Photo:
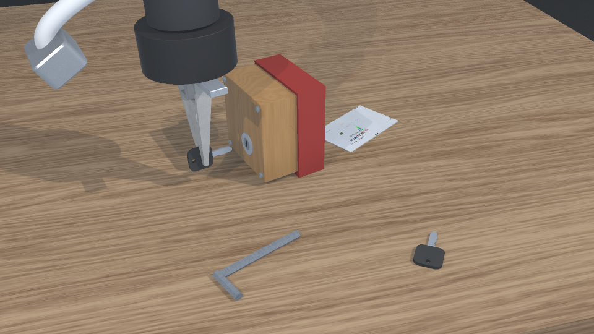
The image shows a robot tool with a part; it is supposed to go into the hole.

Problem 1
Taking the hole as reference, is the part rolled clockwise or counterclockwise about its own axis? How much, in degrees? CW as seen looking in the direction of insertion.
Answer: Hard to tell from this view: somewhere between 46.0 degrees clockwise and 22.0 degrees counterclockwise. A closer look or another angle would help.
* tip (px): (231, 148)
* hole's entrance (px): (246, 143)
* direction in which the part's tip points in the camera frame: [0.86, -0.30, 0.42]
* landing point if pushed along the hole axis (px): (246, 143)
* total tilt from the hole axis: 0.0 degrees
